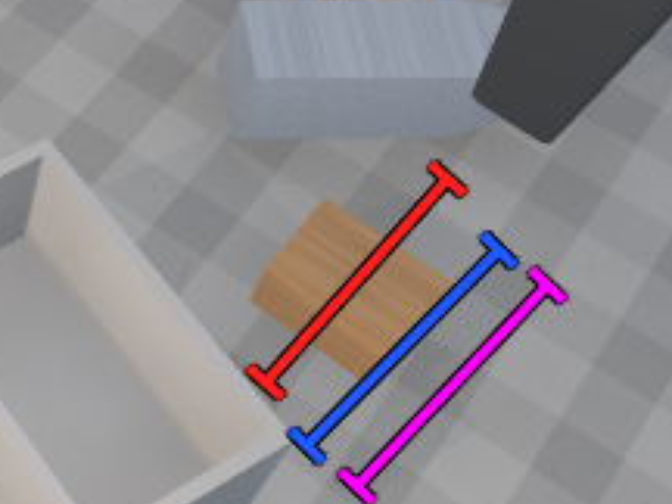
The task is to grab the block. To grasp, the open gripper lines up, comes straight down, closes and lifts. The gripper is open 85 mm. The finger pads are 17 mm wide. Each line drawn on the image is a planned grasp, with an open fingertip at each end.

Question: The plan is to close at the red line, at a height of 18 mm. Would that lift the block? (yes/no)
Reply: yes
